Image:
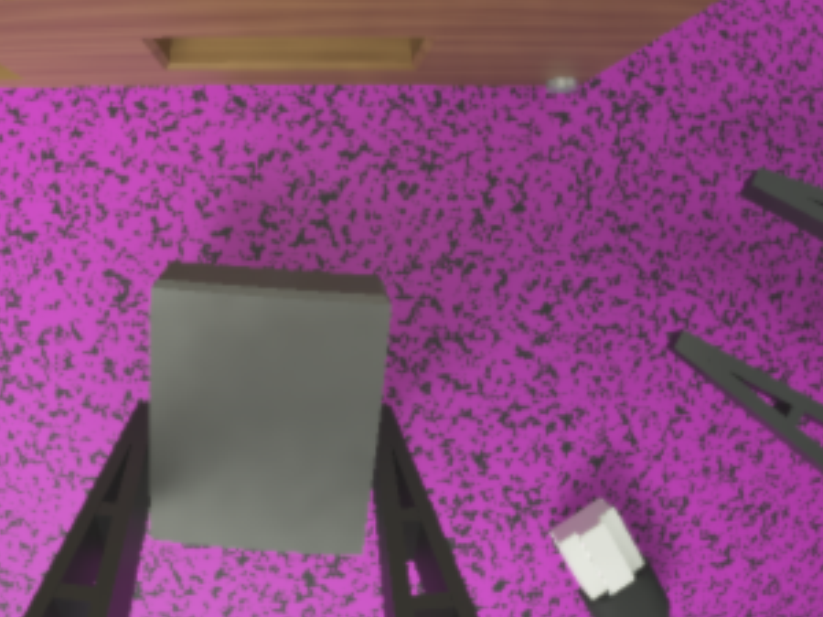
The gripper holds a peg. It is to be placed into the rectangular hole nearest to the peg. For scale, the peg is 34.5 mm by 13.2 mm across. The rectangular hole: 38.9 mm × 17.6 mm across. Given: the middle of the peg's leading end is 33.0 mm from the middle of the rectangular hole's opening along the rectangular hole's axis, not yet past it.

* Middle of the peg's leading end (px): (273, 277)
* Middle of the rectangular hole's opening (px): (289, 54)
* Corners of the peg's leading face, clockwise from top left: (172, 260), (377, 274), (384, 295), (159, 279)
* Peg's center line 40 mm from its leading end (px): (259, 504)
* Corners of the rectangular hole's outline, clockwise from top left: (148, 39), (429, 39), (411, 68), (170, 68)
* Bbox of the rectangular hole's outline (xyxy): [148, 39, 429, 68]
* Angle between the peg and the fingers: 73°
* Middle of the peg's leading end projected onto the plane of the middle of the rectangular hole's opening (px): (273, 62)
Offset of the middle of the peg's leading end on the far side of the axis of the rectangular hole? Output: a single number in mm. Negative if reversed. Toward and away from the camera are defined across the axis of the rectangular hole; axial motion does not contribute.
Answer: 5.0
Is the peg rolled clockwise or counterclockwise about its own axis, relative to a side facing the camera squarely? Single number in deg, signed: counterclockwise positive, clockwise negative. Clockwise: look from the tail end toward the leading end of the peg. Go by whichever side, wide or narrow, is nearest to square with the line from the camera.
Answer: 2
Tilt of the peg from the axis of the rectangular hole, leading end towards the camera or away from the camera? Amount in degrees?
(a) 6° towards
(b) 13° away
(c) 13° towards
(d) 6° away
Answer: c
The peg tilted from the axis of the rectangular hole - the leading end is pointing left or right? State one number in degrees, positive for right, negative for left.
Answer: 4
